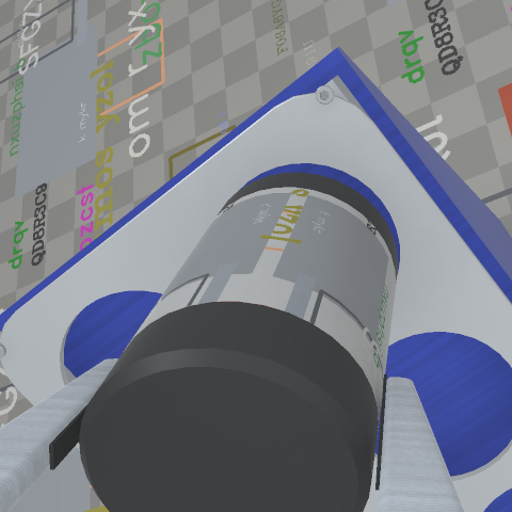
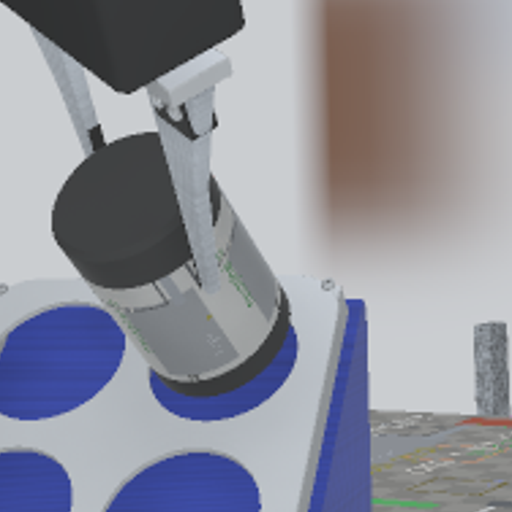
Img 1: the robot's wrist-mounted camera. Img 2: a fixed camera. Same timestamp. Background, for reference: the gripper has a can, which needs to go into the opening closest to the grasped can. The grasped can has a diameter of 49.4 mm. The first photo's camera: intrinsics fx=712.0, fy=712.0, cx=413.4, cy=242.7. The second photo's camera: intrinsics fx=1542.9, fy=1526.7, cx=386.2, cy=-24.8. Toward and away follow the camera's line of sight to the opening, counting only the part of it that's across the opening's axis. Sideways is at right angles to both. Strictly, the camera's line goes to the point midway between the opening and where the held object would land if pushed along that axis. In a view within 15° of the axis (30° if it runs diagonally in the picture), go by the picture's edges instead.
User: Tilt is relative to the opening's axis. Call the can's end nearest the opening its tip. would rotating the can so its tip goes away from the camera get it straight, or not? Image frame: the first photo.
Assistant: yes

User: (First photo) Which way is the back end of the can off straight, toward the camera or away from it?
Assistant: Away from the camera, by 9°.

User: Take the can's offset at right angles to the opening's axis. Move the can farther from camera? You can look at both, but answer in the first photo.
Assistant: Yes

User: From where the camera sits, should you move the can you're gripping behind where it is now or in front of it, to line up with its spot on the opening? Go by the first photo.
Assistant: Behind
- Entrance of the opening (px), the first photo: (308, 253)
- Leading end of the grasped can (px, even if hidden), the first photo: (305, 257)
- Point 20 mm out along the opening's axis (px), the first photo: (296, 279)
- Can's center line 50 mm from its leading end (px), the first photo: (261, 373)
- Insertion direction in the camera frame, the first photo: [0.01, -0.31, 0.95]
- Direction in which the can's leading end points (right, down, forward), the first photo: [0.04, -0.45, 0.89]
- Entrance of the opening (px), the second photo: (223, 357)
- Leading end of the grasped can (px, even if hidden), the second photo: (222, 334)
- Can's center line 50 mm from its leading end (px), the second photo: (161, 245)
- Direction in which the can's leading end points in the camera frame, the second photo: [0.31, 0.71, 0.64]
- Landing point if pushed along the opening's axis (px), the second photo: (229, 354)
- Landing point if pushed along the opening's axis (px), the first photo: (310, 245)
